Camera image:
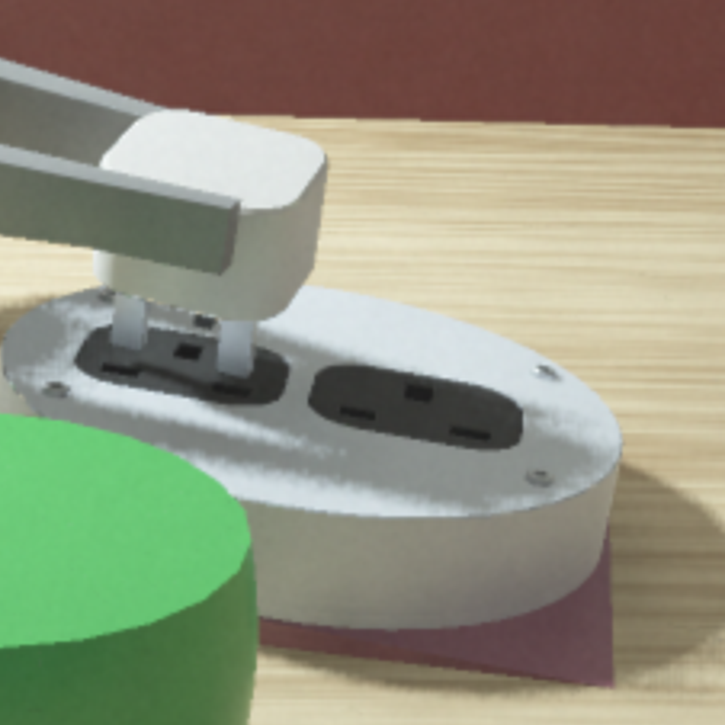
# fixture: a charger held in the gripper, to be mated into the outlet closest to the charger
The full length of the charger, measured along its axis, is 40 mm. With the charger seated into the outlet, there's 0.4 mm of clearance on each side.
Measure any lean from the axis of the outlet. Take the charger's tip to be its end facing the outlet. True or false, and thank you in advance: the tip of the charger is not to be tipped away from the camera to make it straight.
True
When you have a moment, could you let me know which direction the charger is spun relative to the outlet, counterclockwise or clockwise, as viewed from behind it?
Clockwise
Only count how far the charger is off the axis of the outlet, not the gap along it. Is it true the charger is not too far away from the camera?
No
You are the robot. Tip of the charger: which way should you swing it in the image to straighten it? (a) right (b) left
b
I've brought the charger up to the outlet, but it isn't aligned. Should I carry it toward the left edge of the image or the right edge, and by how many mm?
The left edge, 2 mm
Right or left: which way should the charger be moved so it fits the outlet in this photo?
left
